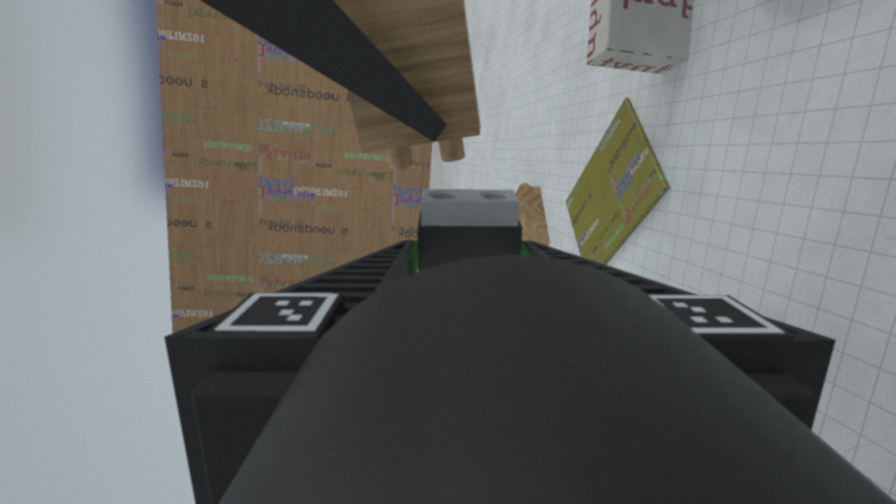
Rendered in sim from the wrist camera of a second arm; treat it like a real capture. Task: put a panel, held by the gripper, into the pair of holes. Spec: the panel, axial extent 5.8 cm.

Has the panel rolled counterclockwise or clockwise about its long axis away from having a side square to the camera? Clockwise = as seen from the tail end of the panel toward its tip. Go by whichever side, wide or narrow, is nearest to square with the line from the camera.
Clockwise
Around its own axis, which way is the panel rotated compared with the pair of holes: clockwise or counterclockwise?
Clockwise
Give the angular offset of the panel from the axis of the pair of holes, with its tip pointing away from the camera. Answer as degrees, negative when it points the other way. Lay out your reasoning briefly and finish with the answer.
If it were straight, the panel would be seen about 78° from end-on
It's seen about 79° from end-on
Its tail end leans 79 - 78 = 1° farther from the camera, so its tip points closer to the camera
=> -1
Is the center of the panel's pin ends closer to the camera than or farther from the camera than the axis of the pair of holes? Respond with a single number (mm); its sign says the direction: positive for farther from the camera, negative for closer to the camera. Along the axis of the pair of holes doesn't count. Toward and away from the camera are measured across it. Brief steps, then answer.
Tip at [427, 163], pair of holes at [469, 194]
Gap along the axis ≈ 11.5 mm
Pushed straight in, it lands at [428, 194]
Its miss has a component of 0.4 px closer to the camera
Scale that way ≈ 0.79 px/mm
Offset = 0.4 / 0.79 = 0.5 mm
=> -0.5
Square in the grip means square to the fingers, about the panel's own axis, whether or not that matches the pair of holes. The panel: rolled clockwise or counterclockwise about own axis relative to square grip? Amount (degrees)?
16 deg clockwise
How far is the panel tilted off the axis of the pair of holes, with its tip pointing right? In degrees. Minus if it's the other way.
10
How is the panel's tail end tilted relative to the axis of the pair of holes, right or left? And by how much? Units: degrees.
10 deg left
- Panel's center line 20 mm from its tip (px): [416, 103]
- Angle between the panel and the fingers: 42 deg
